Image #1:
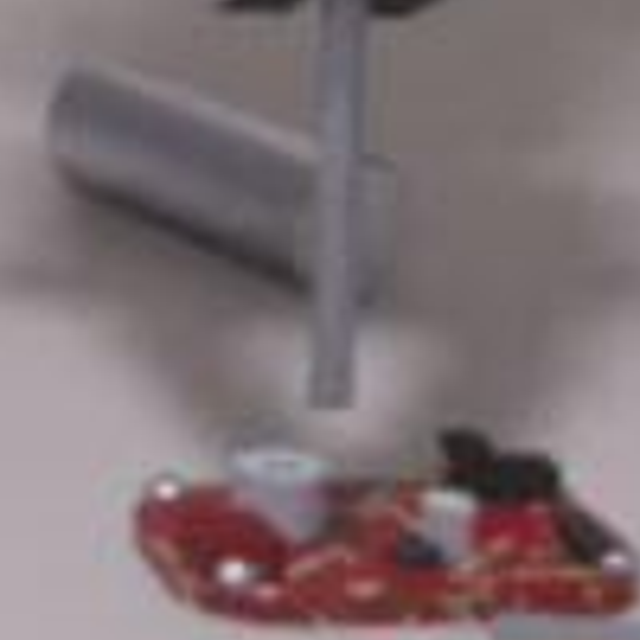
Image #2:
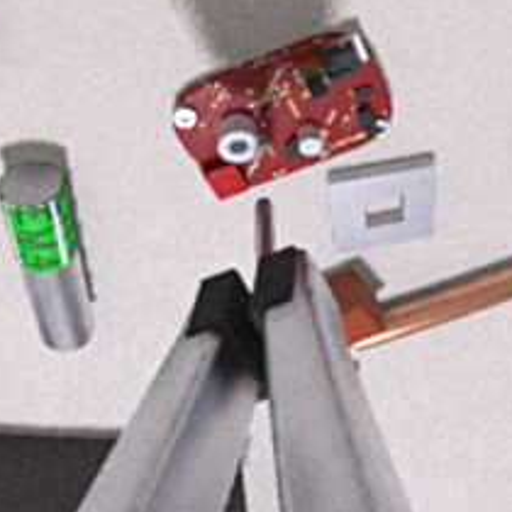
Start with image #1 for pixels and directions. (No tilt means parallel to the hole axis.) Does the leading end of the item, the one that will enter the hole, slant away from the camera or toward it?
toward
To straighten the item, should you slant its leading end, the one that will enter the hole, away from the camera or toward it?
away
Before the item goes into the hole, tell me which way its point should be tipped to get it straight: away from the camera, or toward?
Away
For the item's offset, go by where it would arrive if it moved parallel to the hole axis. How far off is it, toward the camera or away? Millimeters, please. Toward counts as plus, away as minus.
+12 mm
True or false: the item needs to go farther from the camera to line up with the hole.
True
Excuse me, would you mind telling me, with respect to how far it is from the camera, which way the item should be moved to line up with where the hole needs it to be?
Farther from the camera
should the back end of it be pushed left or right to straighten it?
right
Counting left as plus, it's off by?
-5 mm
